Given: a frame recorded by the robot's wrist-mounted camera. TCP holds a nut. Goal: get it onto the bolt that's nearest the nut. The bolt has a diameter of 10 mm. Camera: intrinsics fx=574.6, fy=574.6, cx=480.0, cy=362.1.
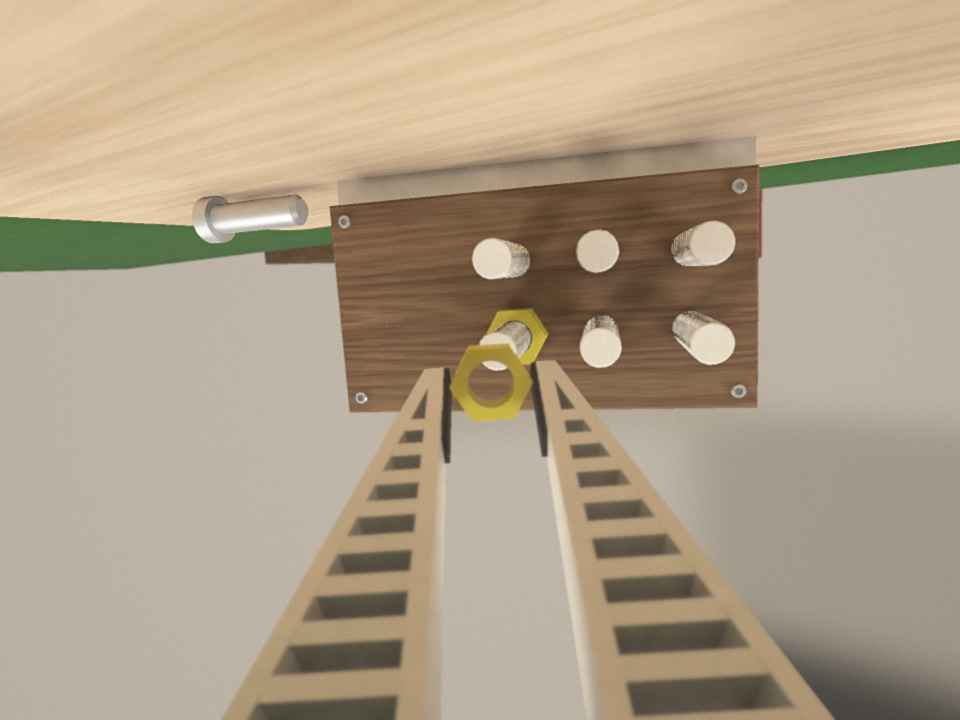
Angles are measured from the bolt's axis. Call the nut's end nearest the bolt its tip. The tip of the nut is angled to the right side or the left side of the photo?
It is angled to the left side.
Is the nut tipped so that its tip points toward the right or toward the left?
Its tip points toward the left.
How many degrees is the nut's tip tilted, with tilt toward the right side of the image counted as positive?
-12°
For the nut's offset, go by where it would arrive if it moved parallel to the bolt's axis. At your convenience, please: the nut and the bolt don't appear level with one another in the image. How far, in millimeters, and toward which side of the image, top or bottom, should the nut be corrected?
Toward the top, 5.1 mm
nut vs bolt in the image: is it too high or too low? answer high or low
low
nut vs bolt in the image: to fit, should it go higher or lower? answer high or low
high
